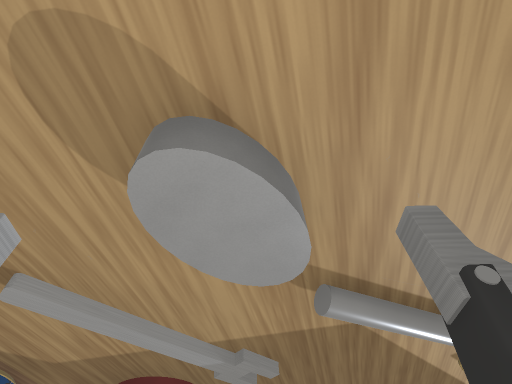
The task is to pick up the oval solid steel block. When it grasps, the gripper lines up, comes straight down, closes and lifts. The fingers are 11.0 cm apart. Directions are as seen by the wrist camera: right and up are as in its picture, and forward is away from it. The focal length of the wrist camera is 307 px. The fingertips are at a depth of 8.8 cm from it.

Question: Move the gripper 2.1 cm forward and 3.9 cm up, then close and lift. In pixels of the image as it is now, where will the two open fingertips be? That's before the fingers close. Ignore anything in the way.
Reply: (60, 107) and (371, 105)

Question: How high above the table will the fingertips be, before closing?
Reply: 1.5 cm

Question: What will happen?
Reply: The fingers miss it, and close on air.
